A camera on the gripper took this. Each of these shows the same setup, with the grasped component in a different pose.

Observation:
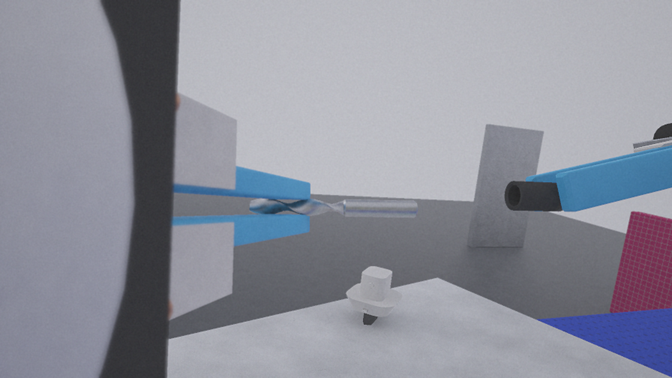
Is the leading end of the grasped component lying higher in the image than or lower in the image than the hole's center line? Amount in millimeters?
7.1 mm lower

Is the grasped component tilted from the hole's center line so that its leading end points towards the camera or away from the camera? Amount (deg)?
5° towards
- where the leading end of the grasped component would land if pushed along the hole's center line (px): (508, 211)
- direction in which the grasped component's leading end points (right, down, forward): [0.99, 0.02, 0.10]

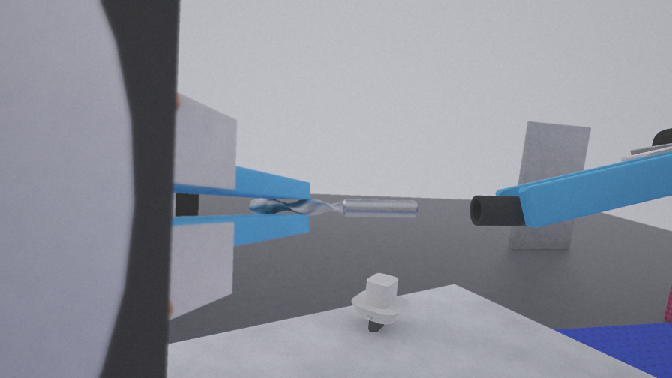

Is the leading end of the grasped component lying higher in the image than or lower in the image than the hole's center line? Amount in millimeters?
0.0 mm

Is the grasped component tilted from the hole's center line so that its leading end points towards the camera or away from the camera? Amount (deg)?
0°
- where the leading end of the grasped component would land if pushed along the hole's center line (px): (475, 210)
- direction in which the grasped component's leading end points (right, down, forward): [0.99, 0.02, 0.10]

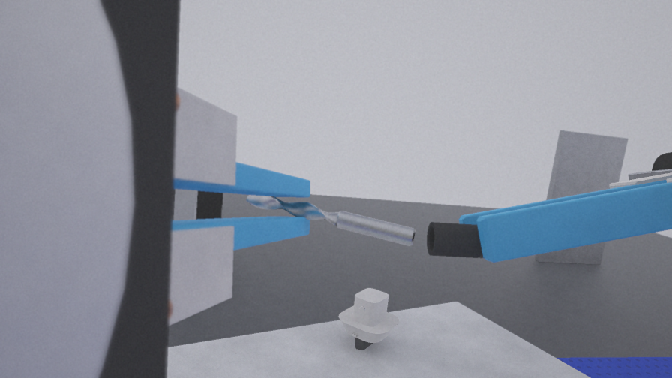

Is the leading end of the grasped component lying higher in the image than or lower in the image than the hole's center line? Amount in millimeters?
0.0 mm

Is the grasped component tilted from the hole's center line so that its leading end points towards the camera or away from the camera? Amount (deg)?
9° towards
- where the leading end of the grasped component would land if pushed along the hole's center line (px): (429, 238)
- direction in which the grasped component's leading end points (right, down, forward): [0.96, 0.23, -0.14]

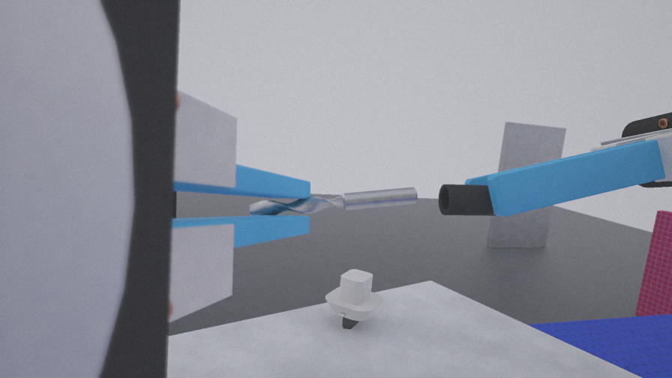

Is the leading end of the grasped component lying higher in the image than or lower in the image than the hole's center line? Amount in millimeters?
1.5 mm higher

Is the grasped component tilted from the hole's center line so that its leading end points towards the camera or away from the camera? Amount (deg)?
3° towards
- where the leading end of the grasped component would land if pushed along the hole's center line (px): (440, 195)
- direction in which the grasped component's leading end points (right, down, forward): [0.99, -0.09, 0.09]

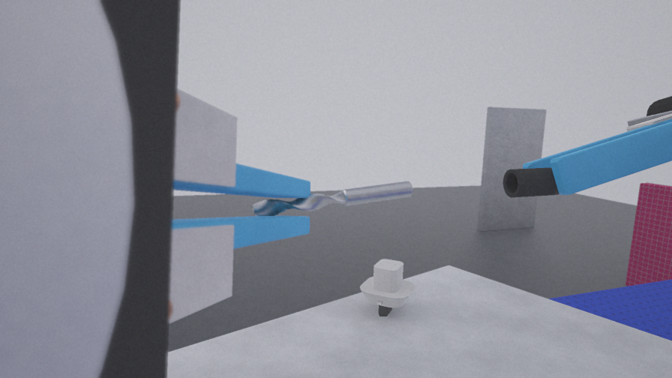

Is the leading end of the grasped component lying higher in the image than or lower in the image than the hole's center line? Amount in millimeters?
0.1 mm lower

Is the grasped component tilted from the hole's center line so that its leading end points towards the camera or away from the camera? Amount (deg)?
5° away
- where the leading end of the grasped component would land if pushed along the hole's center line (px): (506, 183)
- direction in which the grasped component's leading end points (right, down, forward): [0.96, -0.13, 0.26]

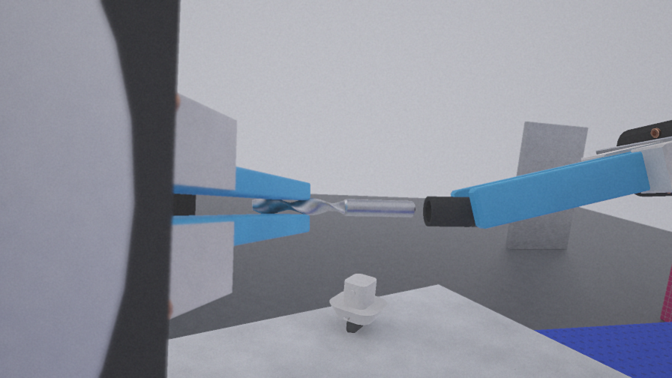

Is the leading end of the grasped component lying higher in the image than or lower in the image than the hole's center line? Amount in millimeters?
0.8 mm higher

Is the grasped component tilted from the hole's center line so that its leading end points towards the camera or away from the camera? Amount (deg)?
7° away
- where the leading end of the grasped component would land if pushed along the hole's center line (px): (423, 209)
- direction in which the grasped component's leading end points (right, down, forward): [0.98, 0.03, 0.21]

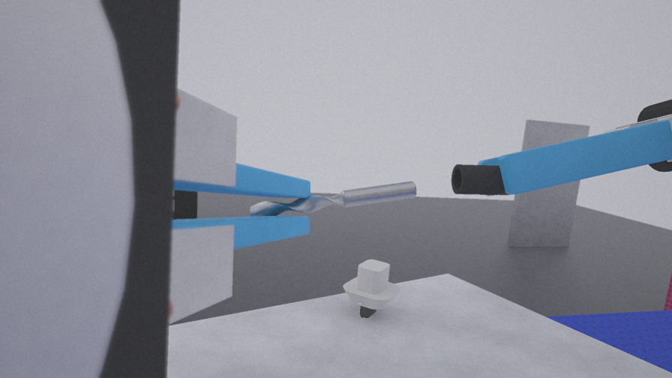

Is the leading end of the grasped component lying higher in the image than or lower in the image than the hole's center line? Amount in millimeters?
4.7 mm lower

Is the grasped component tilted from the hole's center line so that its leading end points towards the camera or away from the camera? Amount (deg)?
0°
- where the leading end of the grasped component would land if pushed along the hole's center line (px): (457, 190)
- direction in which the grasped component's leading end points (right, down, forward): [0.99, -0.14, 0.11]
